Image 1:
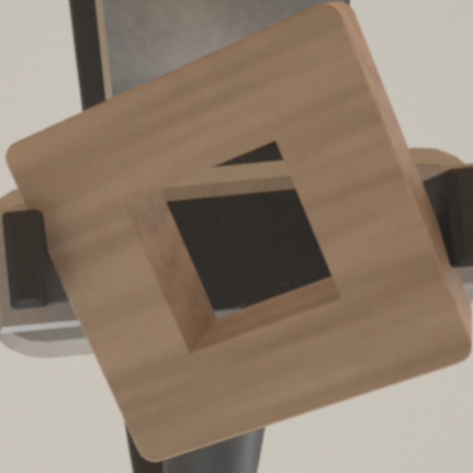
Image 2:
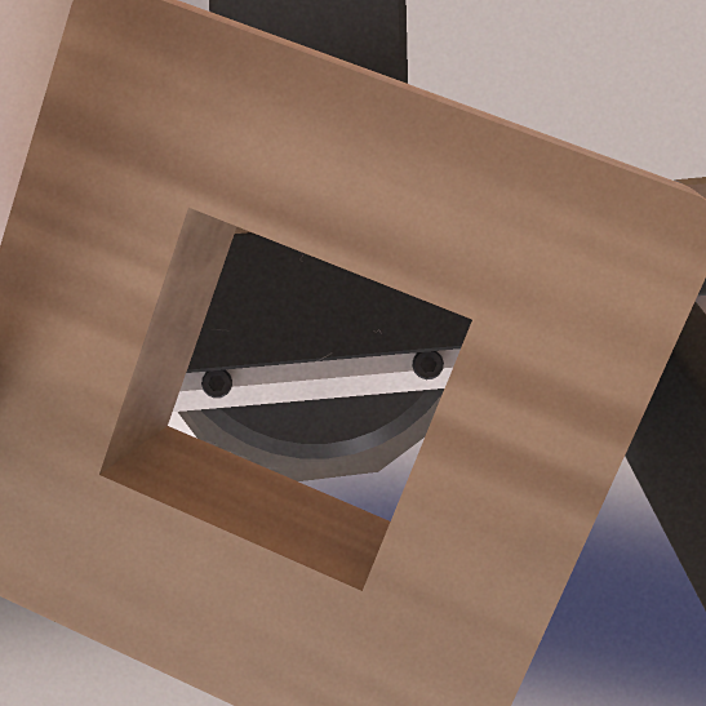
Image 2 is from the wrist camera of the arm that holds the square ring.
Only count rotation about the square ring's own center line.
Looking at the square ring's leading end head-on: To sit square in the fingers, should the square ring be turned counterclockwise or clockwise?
Clockwise
